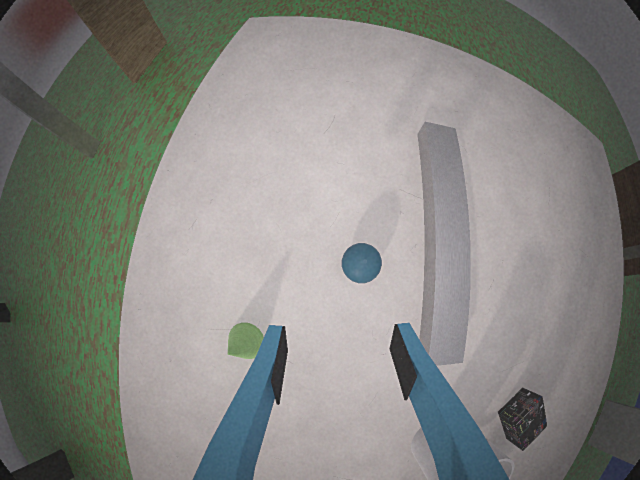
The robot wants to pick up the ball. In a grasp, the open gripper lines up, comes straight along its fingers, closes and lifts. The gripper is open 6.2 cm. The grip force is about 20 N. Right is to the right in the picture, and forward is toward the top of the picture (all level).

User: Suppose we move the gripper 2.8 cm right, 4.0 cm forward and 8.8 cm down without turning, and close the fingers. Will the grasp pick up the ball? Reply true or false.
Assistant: true
